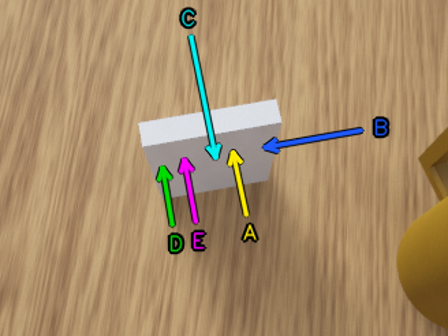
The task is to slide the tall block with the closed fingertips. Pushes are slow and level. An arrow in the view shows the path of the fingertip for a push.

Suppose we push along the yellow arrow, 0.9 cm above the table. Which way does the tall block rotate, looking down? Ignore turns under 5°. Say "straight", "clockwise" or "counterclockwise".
counterclockwise
